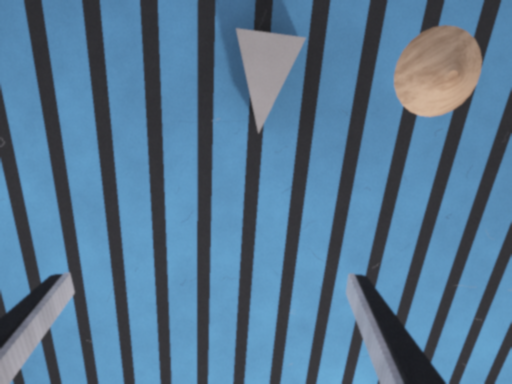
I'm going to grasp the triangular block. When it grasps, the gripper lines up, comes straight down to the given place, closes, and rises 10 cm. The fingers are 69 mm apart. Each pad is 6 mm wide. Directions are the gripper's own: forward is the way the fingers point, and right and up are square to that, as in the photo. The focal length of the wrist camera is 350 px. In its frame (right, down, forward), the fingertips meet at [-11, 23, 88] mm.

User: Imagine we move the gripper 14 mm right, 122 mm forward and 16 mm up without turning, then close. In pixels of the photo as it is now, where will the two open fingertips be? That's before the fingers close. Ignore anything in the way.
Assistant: [195, 122] and [319, 123]

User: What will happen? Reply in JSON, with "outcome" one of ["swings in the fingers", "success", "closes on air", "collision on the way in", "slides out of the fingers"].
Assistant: {"outcome": "success"}
